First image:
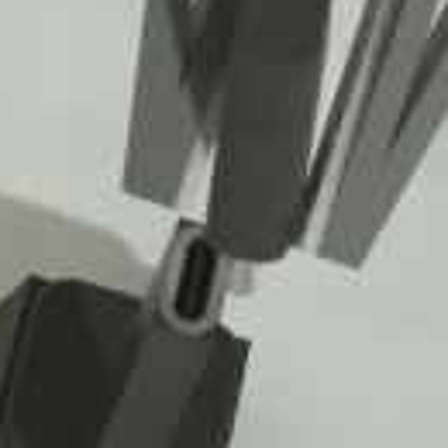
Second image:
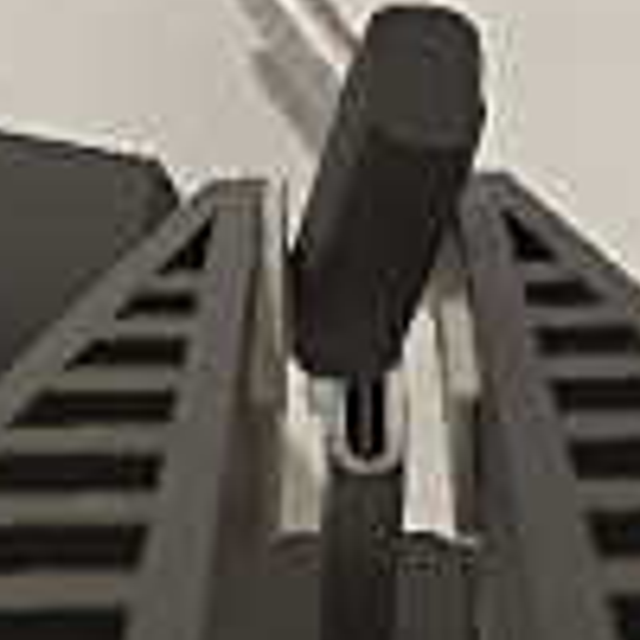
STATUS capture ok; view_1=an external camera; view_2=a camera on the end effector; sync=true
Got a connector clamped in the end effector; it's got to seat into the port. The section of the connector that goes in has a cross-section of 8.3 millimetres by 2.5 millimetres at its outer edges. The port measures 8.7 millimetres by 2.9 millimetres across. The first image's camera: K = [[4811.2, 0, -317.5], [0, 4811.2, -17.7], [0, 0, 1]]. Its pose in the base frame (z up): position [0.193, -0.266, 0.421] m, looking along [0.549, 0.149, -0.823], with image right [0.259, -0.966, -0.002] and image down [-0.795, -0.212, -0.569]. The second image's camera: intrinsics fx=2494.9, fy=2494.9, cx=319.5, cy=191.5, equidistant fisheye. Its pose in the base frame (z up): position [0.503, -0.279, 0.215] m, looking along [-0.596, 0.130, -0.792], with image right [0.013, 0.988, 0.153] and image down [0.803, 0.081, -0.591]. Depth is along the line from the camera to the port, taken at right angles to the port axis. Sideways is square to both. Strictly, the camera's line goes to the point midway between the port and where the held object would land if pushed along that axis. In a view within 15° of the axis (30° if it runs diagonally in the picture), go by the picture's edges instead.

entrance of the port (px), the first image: [196, 279]
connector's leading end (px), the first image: [246, 259]
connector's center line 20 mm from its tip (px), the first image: [267, 120]
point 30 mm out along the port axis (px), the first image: [276, 99]
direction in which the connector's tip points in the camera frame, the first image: [0.01, 0.61, 0.79]
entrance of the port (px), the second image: [366, 407]
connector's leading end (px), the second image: [322, 366]
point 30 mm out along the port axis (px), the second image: [383, 147]
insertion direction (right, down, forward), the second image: [-0.02, 0.60, 0.80]
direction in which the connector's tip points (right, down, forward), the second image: [-0.17, 0.55, 0.82]
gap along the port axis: 5.4 mm
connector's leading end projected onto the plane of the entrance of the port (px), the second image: [321, 407]
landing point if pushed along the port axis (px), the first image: [232, 290]

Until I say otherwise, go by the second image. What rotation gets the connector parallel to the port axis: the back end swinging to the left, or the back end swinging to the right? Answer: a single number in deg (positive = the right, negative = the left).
-9

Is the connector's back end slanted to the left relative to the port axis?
no

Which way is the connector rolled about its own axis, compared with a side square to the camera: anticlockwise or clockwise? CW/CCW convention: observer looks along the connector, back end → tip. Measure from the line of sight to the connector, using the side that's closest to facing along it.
anticlockwise

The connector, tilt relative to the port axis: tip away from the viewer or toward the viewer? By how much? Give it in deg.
2 deg away

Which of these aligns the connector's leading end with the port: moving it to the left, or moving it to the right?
right

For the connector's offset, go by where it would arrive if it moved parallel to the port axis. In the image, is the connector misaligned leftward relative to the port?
Yes
